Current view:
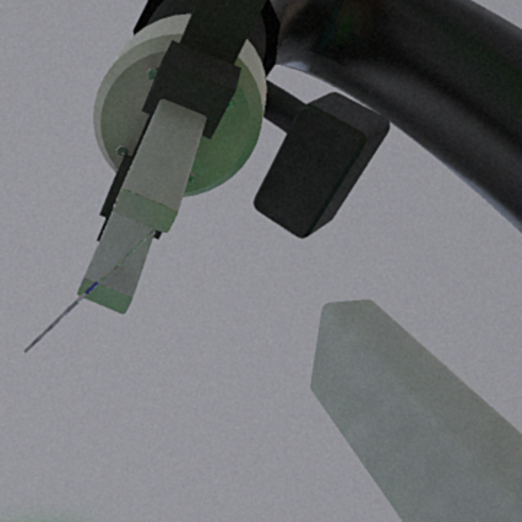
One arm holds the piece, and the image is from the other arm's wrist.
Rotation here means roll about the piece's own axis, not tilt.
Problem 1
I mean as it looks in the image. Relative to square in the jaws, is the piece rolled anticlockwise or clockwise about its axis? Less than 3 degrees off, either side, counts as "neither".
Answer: clockwise
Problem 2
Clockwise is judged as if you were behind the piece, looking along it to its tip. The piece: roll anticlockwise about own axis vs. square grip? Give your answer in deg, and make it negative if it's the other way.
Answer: 17
